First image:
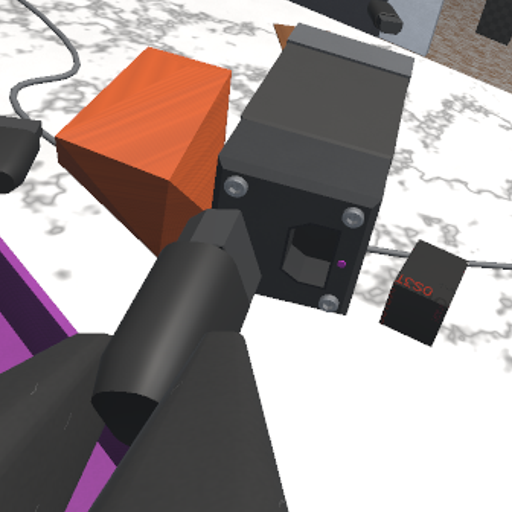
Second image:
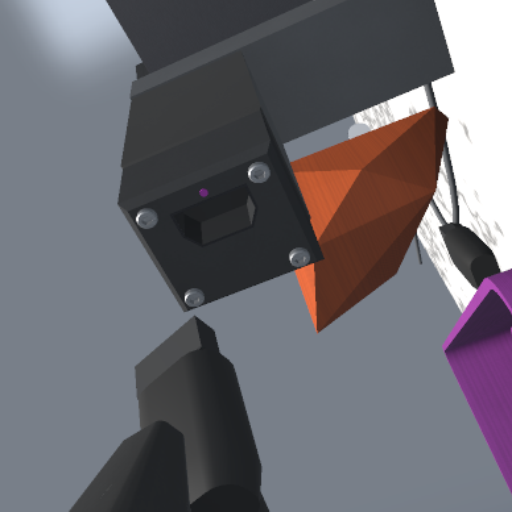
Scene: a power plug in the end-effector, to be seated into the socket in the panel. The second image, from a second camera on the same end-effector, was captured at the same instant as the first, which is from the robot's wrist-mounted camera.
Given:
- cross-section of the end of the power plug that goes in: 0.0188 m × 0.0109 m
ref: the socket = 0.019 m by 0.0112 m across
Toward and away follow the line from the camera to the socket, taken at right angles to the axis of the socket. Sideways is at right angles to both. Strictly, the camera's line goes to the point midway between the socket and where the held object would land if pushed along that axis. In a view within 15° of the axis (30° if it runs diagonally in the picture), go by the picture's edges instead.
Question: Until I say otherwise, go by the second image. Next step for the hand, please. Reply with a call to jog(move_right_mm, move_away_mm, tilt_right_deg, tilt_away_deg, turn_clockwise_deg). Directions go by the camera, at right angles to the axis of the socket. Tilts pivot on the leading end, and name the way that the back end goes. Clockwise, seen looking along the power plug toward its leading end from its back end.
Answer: jog(10.8, -20.9, -6, 2, 18)
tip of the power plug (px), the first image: (225, 242)
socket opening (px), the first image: (308, 255)
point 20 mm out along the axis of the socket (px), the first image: (289, 313)
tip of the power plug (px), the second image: (180, 352)
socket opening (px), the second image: (217, 218)
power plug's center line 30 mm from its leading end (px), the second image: (201, 472)
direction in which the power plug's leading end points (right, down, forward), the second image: [-0.14, -0.37, 0.92]
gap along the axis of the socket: 22.0 mm
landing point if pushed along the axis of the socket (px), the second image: (179, 287)
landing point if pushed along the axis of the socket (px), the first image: (256, 182)
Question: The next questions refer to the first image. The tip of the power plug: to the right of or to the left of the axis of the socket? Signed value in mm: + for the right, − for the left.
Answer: -17.7
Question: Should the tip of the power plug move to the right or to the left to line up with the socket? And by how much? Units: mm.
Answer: right, 17.7 mm
